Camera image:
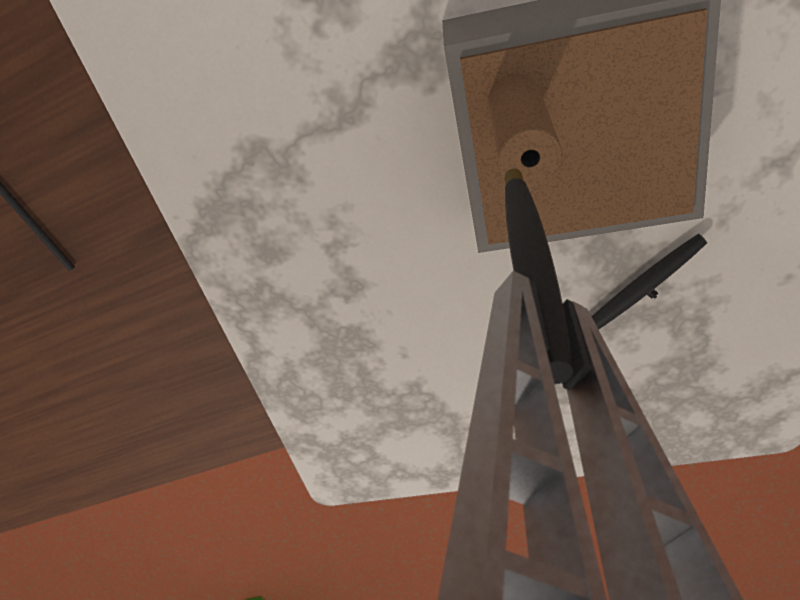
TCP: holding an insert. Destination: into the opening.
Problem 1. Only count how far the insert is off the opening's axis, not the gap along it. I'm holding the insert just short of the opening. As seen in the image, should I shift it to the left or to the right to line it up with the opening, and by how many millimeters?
To the right, 5.6 mm
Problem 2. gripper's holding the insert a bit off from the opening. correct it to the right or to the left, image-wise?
to the right
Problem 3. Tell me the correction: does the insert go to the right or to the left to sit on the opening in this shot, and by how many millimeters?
To the right, 5.6 millimeters
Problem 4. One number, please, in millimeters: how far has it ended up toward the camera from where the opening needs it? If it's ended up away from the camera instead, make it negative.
+2.0 mm
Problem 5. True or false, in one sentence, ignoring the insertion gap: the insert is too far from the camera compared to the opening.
False, it is not too far from the camera.
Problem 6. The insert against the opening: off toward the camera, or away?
toward the camera
